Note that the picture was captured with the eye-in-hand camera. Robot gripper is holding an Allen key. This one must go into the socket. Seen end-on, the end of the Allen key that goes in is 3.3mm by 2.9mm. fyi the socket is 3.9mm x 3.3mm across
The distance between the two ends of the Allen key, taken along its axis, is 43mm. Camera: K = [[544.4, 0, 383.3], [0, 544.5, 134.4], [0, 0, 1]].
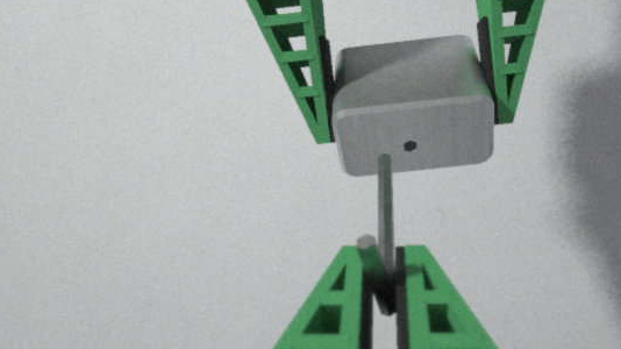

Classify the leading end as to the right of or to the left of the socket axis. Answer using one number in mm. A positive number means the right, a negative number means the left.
-6.5

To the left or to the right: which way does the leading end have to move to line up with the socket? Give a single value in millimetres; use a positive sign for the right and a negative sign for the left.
6.5

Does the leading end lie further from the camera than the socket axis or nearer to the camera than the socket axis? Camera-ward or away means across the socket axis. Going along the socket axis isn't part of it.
Nearer

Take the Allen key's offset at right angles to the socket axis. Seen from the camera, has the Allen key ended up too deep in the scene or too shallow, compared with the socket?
Too shallow

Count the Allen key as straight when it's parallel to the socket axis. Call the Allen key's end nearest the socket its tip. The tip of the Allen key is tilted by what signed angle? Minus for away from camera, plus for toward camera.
-6°

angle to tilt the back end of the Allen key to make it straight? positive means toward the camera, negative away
-6°

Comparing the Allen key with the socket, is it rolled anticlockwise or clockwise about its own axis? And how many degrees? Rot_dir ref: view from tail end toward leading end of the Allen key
Hard to tell from this view: probably between 1° clockwise and 28° anticlockwise. A closer look or another angle would help.

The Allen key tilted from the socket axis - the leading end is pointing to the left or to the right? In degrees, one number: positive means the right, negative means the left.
1
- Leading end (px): [385, 158]
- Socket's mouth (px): [410, 146]
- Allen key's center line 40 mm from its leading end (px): [386, 295]
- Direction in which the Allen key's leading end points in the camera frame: [-0.01, -0.55, 0.84]
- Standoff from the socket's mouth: 12.5 mm
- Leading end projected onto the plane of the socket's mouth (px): [382, 125]
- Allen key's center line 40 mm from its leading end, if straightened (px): [394, 309]
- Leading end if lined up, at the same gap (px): [414, 180]
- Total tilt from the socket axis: 6°
